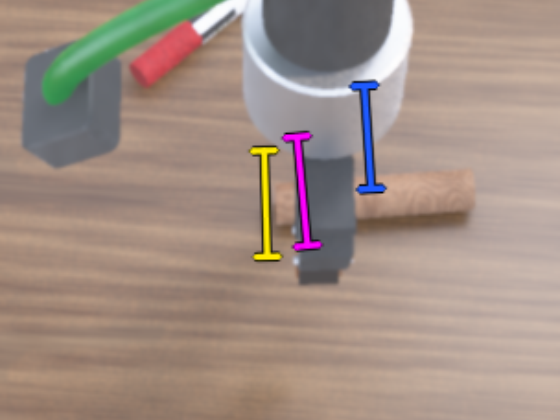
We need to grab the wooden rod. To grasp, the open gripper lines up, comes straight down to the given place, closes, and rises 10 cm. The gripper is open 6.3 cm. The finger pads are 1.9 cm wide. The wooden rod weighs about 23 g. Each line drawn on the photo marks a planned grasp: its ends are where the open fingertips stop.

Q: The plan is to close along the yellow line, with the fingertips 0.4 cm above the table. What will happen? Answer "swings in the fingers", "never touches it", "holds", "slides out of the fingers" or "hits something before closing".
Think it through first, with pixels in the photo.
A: Open fingertips: (264, 150) and (267, 256)
Way in: clear.
The fingers overlap it by 1.8 cm from their tips.
Width at the pads: 2.1 cm
Once gripped, the pads press on it head-on.
Weight: about 23 g
Center of mass: (373, 196), 5.1 cm horizontally from the middle of where it's gripped
The pads can hold that.
Answer: holds
